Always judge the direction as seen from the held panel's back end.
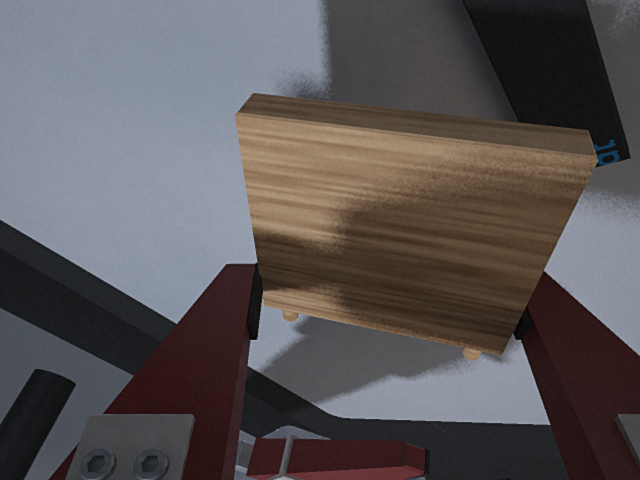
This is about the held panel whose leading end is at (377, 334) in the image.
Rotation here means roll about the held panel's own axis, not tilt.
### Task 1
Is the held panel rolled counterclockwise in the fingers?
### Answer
no

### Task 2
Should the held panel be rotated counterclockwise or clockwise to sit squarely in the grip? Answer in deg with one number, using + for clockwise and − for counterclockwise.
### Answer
-15
